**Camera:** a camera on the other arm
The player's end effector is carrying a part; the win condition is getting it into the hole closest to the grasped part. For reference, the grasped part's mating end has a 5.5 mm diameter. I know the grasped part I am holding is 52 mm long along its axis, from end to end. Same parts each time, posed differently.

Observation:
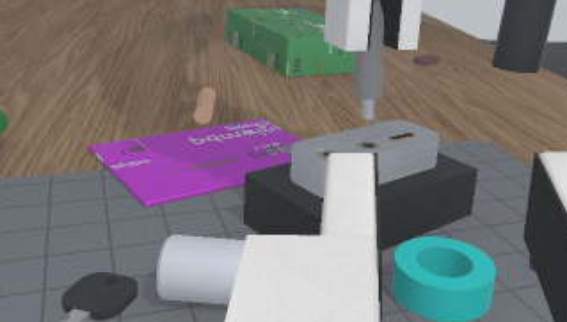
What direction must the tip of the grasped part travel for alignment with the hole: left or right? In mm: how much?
1.1 mm right

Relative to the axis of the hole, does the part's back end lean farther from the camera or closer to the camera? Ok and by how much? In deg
2.5° closer

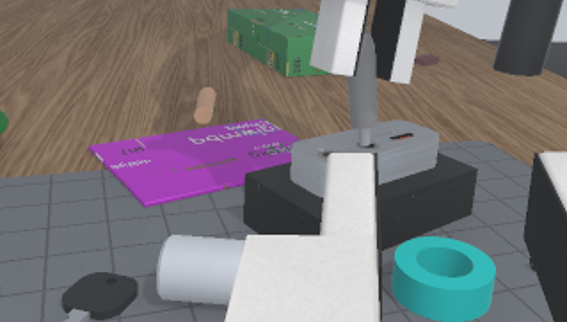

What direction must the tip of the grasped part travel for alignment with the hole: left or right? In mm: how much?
1.4 mm right

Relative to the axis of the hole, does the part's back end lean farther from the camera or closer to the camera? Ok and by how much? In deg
10.0° closer

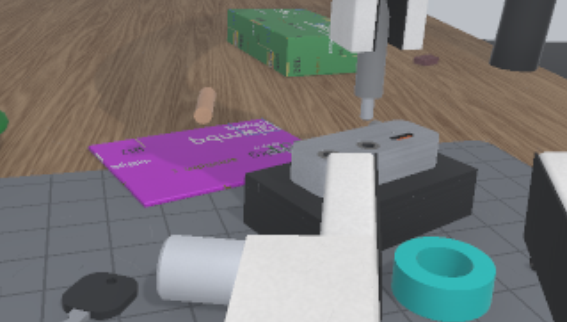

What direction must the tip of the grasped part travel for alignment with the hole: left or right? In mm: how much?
1.8 mm right

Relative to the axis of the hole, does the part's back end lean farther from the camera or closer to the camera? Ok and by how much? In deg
0.6° closer
